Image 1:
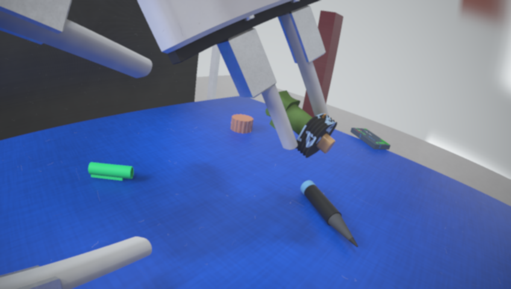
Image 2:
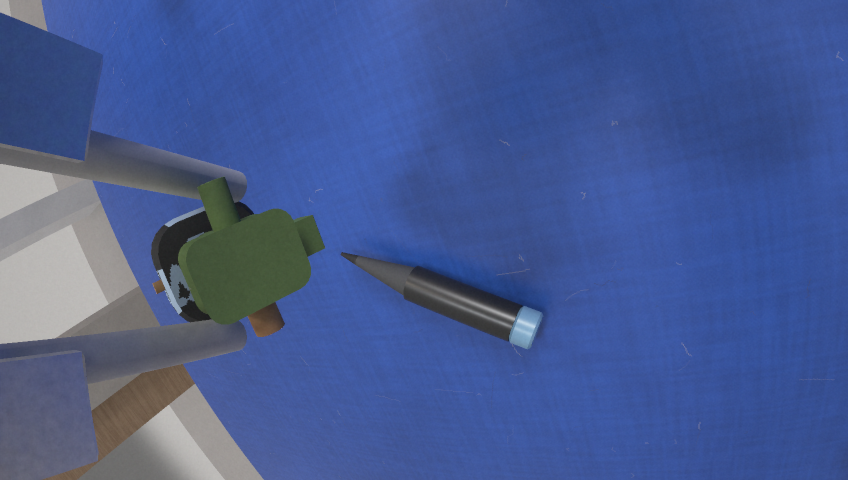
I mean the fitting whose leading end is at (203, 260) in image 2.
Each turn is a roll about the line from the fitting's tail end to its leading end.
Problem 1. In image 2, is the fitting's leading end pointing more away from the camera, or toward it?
away

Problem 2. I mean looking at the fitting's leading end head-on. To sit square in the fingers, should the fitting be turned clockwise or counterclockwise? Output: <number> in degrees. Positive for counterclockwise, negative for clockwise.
24
